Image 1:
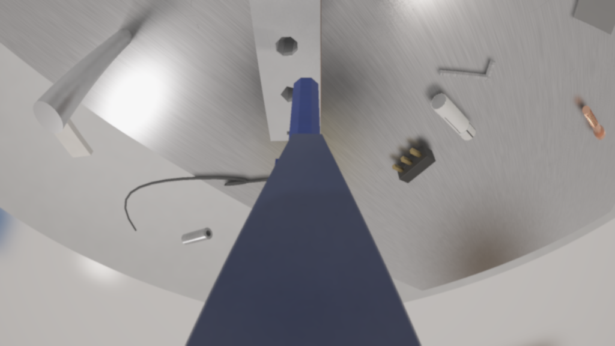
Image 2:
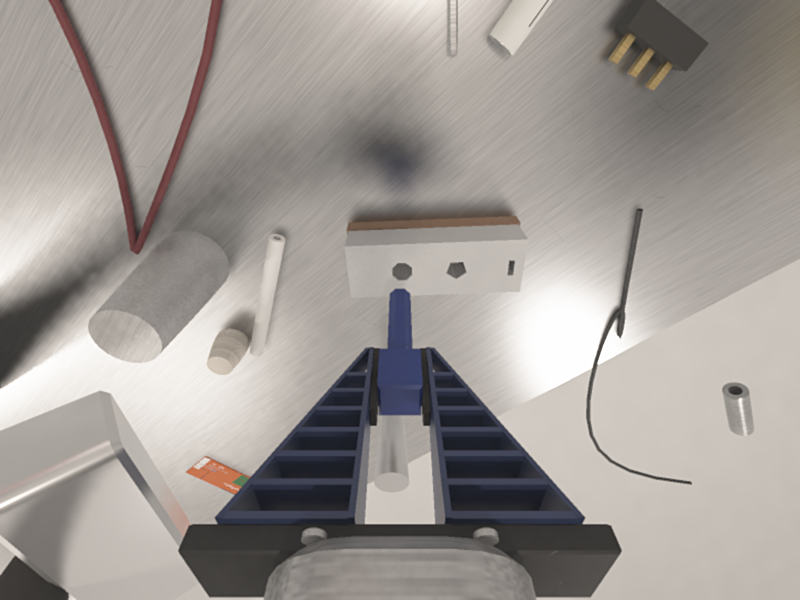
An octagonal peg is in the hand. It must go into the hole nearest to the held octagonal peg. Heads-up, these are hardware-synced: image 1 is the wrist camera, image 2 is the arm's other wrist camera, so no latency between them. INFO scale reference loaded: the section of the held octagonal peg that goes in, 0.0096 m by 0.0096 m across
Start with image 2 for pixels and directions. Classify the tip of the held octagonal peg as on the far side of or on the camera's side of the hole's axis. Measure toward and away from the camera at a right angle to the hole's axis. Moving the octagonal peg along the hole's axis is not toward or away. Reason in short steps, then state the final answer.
Image 2: leading end at (399, 296), hole at (402, 271)
Image 1: leading end at (306, 87), hole at (286, 46)
Let g be the gap along the axis, d the offset away from image 2's camera, and s the offset to the right in image 2
s ≈ -1.2 mm
In image 2 it looks 11.4 mm out along the axis: 0.5 g + 0.87 d = 11.4
In image 1 it looks 10.1 mm across the axis (right is positive): -0.98 d + 0.19 s = 10.1
Solving: g = 41.1 mm, d = -10.5 mm
Final answer: camera's side
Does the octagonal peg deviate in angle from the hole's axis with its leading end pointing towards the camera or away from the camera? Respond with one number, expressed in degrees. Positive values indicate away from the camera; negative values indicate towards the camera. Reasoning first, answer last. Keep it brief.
Leading end at (399, 296)
50 mm back along its center line: (399, 373)
If it were straight, that would be at (399, 373)
The difference has a component of 0.0 px towards the camera
At about 2.02 px/mm, that's 0.0 / 2.02 = 0.0 mm
Its tail end leans asin(0.0 / 50) = 0° that way
Final answer: 0
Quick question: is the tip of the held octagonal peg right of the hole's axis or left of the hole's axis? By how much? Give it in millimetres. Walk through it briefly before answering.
Leading end at (399, 296), hole at (402, 271)
Gap along the axis ≈ 41.1 mm
Pushed straight in, it lands at (399, 255)
Its miss has a component of 2.2 px left
Scale that way ≈ 1.79 px/mm
Offset = 2.2 / 1.79 = 1.2 mm
Final answer: left, 1.2 mm
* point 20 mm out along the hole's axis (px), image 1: (283, 64)
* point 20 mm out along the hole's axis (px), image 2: (402, 291)
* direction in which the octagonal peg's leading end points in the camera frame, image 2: [0.00, -0.56, 0.83]
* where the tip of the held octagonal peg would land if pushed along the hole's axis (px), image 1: (307, 44)
